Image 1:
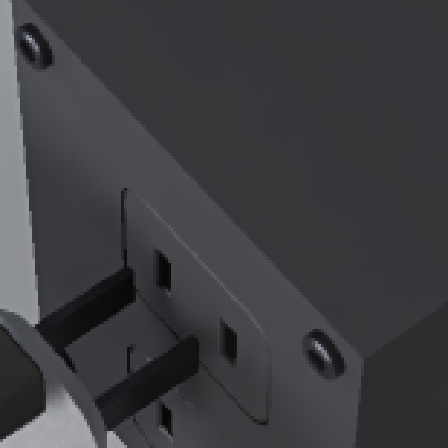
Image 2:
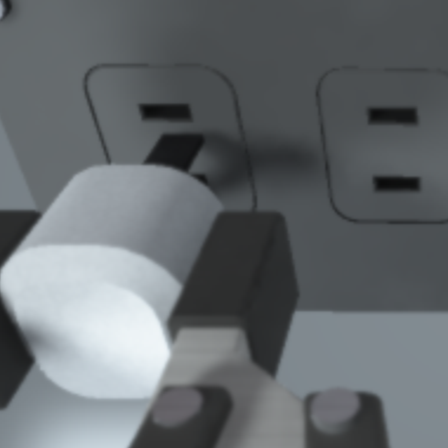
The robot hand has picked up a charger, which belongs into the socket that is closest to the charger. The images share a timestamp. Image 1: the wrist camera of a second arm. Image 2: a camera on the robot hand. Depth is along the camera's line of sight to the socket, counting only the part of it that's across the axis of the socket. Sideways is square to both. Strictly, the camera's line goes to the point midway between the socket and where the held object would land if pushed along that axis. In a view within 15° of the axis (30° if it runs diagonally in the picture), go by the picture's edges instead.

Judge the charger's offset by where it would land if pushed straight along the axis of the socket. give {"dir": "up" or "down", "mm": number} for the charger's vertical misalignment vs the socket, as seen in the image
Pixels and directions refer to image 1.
{"dir": "up", "mm": 1.2}
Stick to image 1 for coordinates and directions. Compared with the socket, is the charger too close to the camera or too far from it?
Too far
